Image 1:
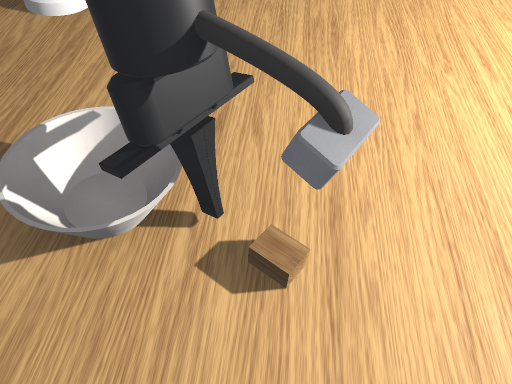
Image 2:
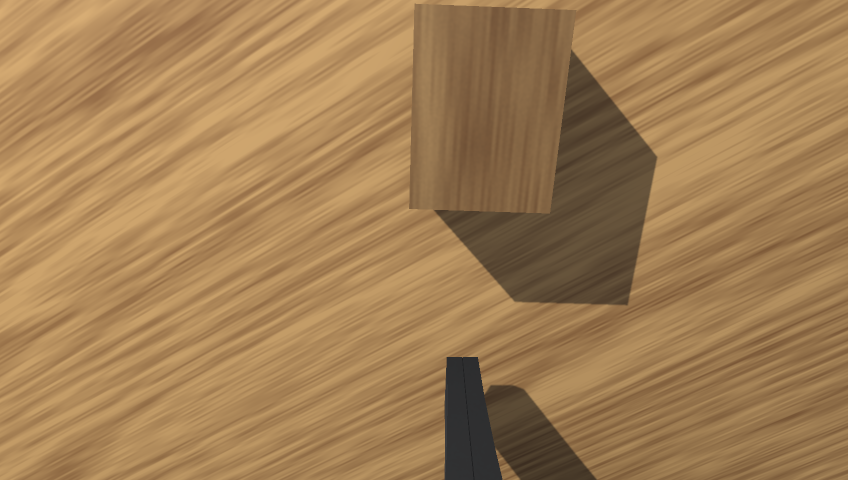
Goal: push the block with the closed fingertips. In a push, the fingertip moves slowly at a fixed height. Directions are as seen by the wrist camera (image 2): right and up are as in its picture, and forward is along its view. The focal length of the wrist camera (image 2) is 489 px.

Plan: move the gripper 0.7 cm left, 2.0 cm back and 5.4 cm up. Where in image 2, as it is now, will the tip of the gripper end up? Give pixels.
[434, 144]

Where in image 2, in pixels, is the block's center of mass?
[480, 110]

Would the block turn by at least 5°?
Yes.
